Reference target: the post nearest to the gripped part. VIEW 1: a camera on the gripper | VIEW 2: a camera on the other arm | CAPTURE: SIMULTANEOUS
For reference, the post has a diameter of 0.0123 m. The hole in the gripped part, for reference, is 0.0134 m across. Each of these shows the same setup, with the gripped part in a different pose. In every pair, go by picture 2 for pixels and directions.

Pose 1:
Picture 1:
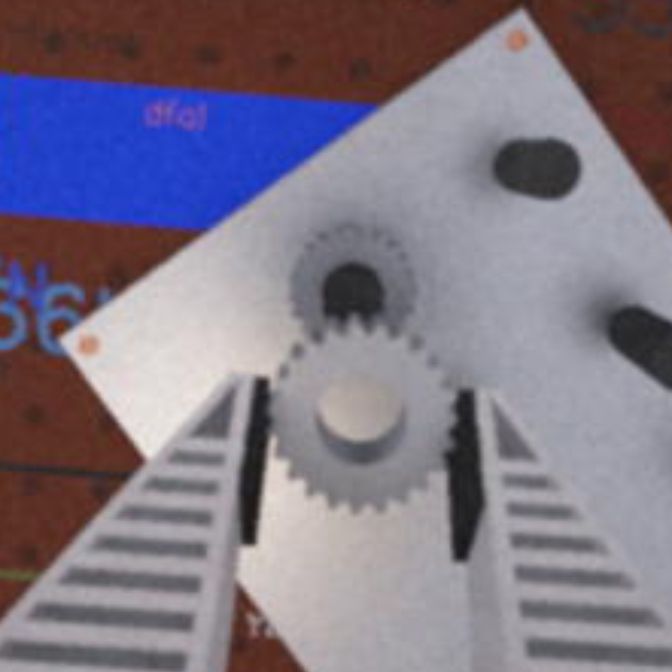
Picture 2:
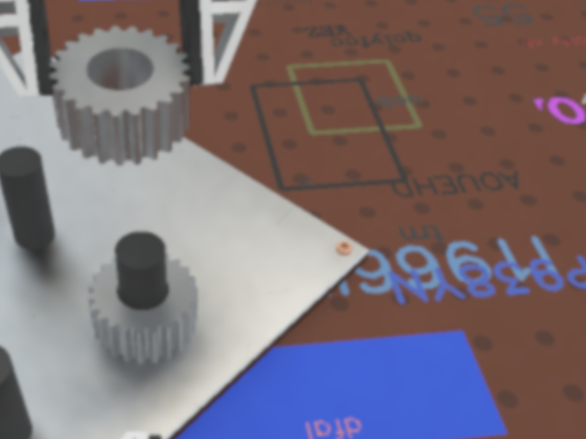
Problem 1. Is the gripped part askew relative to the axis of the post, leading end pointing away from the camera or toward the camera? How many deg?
Away, 3.7°
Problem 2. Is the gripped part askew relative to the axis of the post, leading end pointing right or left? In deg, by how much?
Left, 0.2°
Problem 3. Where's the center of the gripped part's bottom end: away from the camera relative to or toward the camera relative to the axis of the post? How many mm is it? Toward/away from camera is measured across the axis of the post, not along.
Away, 9.2 mm
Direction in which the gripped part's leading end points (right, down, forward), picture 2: [-0.02, 0.57, 0.82]
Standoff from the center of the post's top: 30.7 mm

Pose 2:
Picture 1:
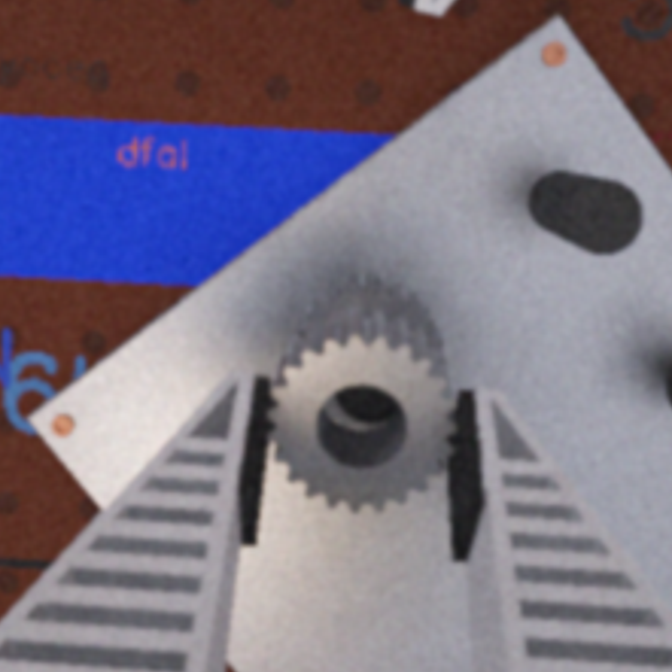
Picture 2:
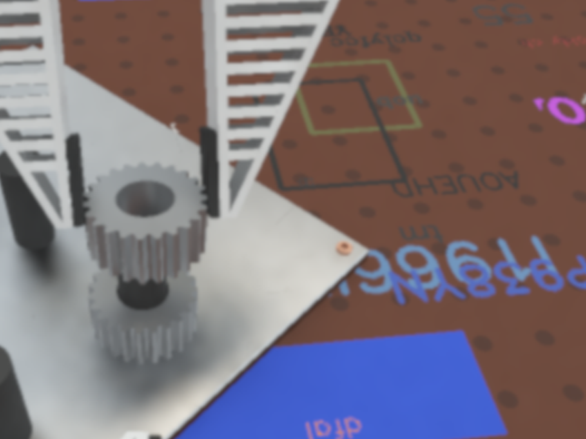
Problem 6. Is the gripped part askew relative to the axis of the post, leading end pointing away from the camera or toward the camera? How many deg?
Toward, 5.5°
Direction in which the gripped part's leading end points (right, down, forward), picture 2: [0.00, 0.70, 0.72]
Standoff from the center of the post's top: 2.4 mm

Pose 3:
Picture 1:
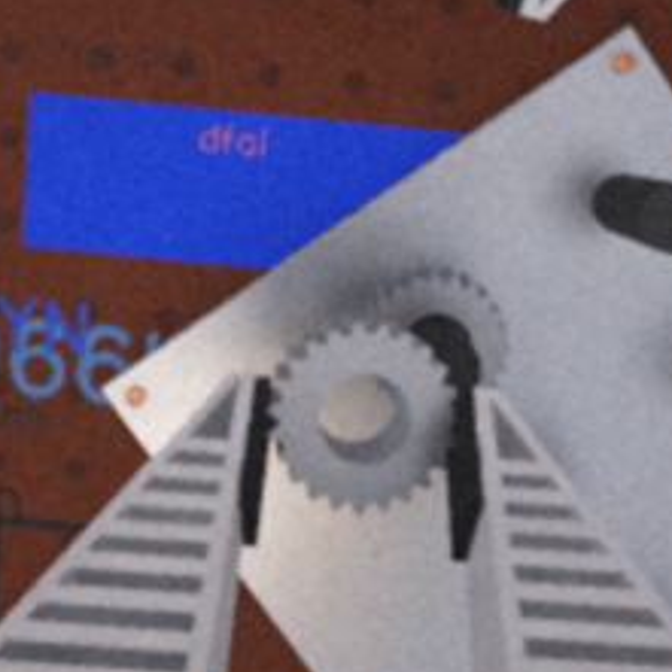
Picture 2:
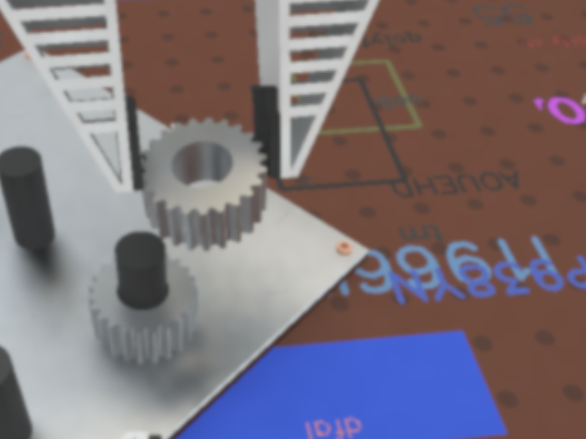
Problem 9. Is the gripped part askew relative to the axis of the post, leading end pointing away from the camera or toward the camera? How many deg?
Away, 6.5°
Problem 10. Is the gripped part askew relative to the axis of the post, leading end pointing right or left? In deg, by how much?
Right, 5.4°
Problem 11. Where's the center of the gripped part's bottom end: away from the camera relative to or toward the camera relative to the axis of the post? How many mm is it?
Away, 4.7 mm
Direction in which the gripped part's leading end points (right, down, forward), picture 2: [0.08, 0.53, 0.85]
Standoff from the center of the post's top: 10.5 mm
